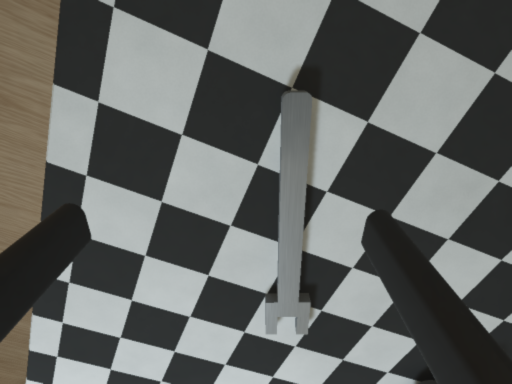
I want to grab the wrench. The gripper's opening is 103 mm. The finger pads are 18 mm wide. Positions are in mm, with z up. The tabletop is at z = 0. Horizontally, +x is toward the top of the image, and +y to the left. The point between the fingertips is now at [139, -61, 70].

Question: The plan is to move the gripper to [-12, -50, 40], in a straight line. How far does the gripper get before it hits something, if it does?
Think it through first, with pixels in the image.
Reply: Path of the gripper's tip: [226, 225] to [224, 380]
Height above the table: 70 mm to 40 mm
Nothing is in the way.
Answer: All the way
